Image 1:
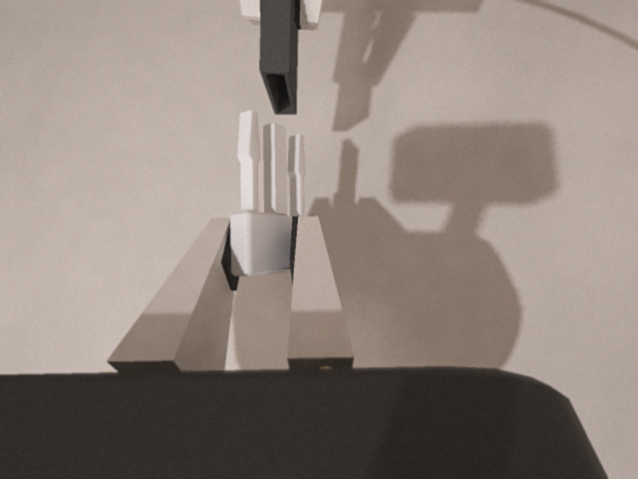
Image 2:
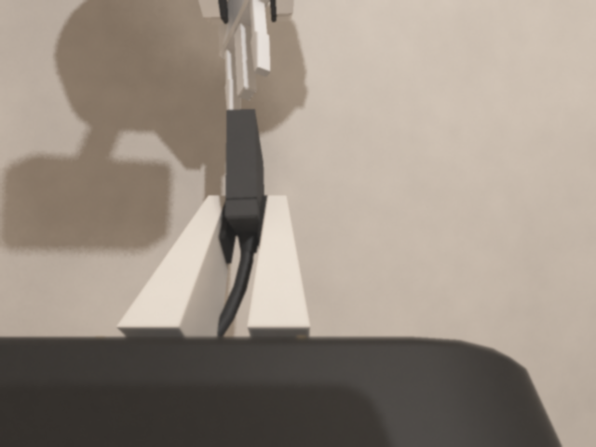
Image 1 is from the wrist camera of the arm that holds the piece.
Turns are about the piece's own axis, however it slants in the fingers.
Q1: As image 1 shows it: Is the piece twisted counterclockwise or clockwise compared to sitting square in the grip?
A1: Counterclockwise
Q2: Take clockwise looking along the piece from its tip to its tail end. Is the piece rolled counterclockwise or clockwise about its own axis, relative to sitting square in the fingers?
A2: Clockwise
